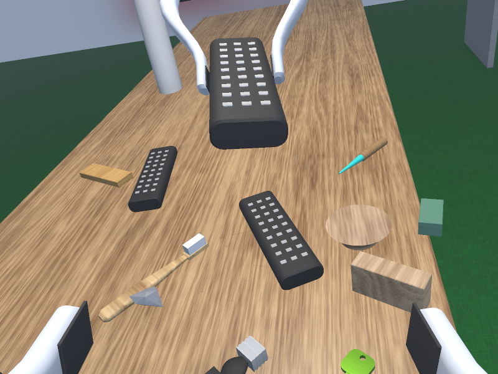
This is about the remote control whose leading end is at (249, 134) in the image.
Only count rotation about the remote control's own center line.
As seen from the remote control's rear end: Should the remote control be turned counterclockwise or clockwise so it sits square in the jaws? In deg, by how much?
9.6° clockwise
